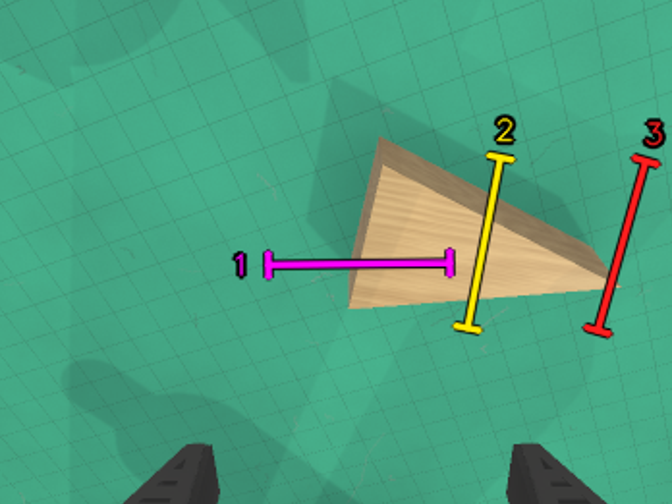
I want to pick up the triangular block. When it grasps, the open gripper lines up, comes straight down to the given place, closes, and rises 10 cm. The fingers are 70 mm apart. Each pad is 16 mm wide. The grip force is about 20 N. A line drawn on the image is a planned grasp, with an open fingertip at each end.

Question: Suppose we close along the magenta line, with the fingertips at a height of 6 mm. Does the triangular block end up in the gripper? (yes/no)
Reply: no
